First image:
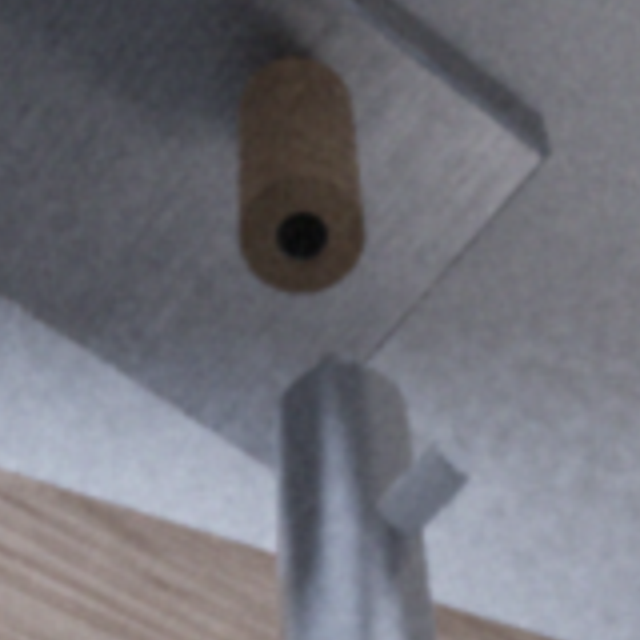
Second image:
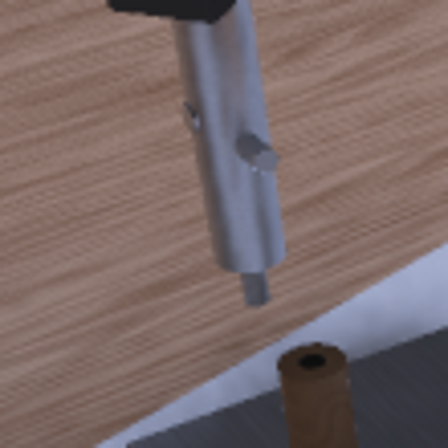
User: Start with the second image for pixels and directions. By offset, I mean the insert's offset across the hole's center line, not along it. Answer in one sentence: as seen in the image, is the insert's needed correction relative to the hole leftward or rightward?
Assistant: Its needed correction is rightward.
